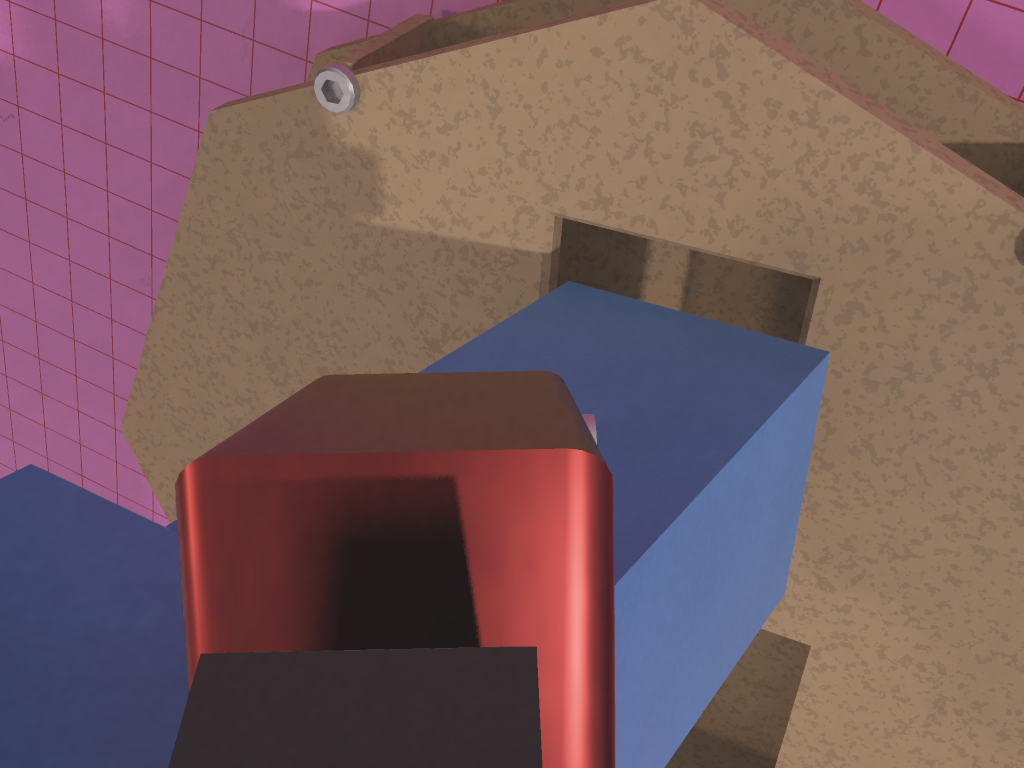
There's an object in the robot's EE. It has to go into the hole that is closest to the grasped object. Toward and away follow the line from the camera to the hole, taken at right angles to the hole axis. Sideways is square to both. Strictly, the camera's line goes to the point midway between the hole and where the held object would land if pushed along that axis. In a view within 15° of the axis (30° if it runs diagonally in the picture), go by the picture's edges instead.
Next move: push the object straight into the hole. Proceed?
Not yet. Swing the object's tail end 10° to the right and 3° further from the camera, pivoting on its leading end. Turn it 4° clockwise, as seen from its tail end. Shift the object 7.1 mm to the left. Then push it straight in.
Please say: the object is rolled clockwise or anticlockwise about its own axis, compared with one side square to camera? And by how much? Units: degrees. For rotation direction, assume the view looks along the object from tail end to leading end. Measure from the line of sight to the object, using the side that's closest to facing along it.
anticlockwise, 33°
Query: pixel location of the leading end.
x=676, y=437
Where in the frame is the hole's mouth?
x=659, y=362
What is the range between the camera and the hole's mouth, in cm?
16.1 cm
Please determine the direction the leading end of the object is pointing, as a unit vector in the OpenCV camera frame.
[0.54, -0.37, 0.76]
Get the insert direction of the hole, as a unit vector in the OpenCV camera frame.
[0.40, -0.51, 0.76]
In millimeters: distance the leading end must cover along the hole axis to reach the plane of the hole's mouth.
12.5 mm
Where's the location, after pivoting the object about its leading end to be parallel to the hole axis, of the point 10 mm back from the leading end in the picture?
x=653, y=480
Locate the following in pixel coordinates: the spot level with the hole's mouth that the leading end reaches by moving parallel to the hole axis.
x=703, y=388
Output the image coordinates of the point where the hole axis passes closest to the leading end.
x=630, y=408
